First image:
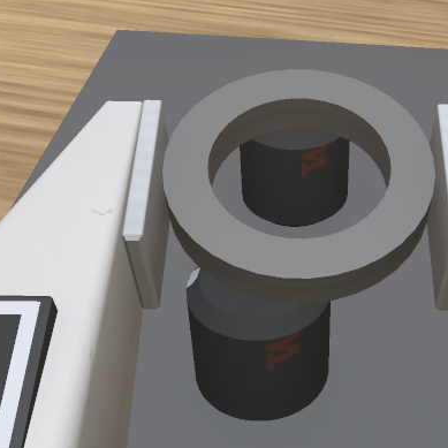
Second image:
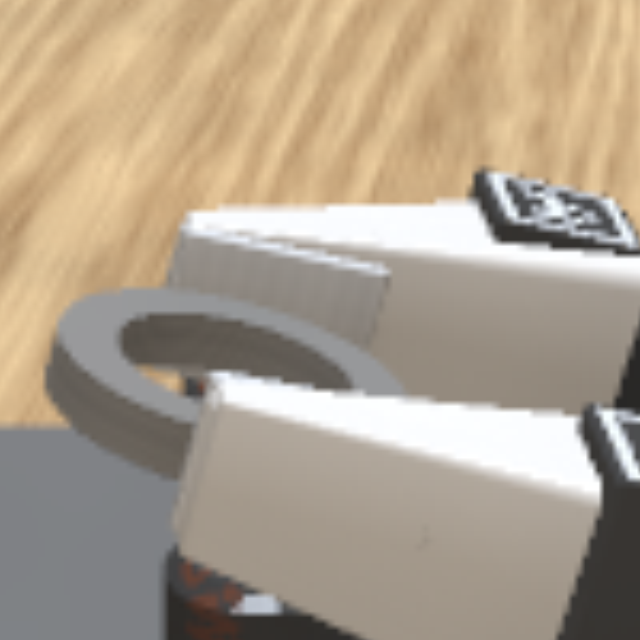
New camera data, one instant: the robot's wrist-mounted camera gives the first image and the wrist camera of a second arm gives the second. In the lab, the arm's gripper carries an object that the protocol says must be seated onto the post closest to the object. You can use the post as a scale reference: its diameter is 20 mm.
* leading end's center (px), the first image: [299, 192]
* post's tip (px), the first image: [258, 276]
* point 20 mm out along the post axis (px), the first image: [253, 157]
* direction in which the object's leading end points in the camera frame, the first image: [-0.04, 0.60, 0.80]
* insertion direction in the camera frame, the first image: [-0.03, 0.78, 0.62]
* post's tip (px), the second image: [267, 547]
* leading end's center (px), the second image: [221, 418]
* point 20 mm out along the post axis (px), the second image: [268, 360]
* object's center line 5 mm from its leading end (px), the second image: [234, 372]
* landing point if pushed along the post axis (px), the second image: [221, 523]
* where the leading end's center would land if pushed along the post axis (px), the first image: [299, 257]
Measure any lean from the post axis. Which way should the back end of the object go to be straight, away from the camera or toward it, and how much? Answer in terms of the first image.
Away from the camera, 14 degrees.
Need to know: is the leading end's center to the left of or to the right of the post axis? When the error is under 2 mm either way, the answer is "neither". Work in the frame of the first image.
right
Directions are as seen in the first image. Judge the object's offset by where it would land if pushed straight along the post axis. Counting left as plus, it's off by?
-5.8 mm
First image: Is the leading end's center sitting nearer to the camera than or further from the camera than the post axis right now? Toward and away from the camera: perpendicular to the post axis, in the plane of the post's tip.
further
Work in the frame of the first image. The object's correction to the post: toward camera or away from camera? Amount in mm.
Toward camera, 3.8 mm.
